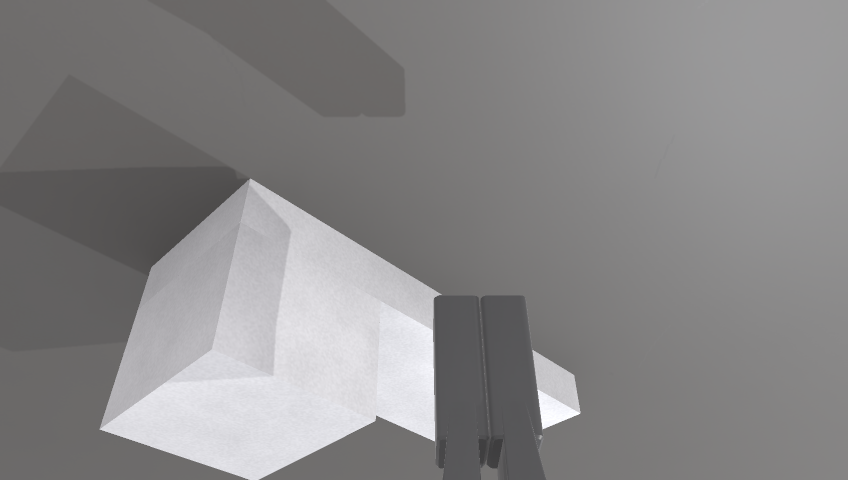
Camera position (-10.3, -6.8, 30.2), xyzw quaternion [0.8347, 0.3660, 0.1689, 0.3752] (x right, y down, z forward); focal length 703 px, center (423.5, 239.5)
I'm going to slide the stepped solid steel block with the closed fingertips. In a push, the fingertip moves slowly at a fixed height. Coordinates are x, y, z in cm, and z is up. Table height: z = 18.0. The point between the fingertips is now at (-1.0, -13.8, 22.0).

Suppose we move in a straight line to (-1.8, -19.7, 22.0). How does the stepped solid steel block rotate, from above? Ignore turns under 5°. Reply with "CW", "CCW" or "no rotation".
CCW

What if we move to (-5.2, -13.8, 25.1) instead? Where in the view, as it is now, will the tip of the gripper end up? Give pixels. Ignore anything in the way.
(295, 366)

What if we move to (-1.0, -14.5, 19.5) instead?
(450, 234)

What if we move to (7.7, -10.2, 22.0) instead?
(818, 405)

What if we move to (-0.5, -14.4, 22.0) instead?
(467, 333)

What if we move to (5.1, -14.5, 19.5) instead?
(592, 343)

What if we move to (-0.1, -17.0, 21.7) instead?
(392, 374)

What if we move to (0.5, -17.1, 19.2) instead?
(411, 299)
